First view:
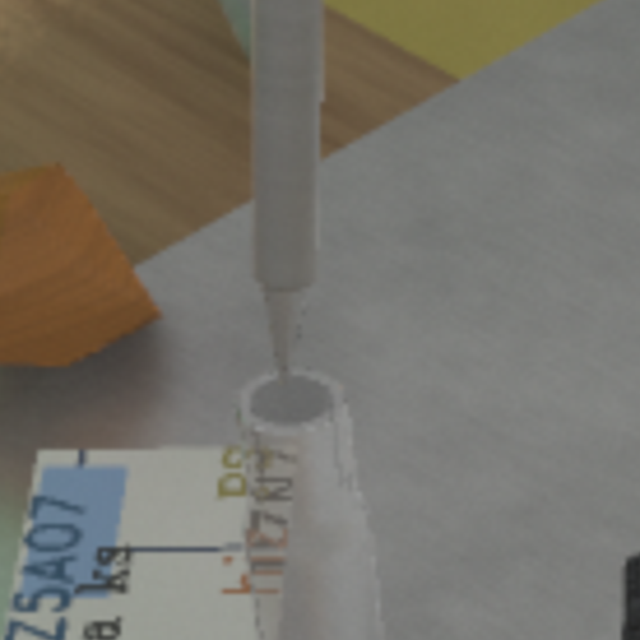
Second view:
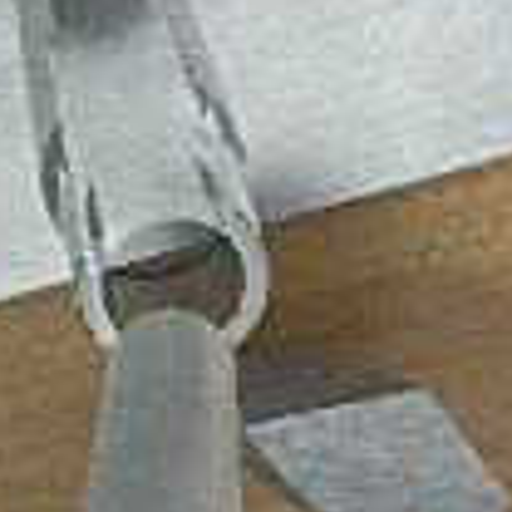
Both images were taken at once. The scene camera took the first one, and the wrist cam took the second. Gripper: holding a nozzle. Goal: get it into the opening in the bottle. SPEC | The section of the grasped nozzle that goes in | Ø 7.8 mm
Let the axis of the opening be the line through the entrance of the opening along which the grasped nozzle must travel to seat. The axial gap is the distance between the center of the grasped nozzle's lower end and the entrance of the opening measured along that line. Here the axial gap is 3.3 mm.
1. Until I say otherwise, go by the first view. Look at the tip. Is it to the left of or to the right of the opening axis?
left
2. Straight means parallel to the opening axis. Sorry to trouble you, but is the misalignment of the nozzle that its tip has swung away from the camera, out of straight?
No
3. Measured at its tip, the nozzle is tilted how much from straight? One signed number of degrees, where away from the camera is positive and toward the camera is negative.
-12°
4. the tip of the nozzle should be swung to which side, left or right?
right
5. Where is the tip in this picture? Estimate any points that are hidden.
(284, 386)
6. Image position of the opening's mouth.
(290, 400)
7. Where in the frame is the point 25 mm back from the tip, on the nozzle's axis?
(285, 247)
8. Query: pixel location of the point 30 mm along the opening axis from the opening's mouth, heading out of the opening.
(272, 253)
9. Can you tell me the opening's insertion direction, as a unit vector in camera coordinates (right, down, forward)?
[-0.05, 0.72, 0.69]
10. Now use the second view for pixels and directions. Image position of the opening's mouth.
(173, 285)
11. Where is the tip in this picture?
(176, 309)
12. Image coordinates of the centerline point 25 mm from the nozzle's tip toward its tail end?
(170, 389)
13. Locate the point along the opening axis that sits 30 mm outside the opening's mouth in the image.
(215, 445)
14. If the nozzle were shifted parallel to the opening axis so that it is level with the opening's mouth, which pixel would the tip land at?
(172, 293)
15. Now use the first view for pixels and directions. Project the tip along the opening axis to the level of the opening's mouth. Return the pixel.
(286, 401)
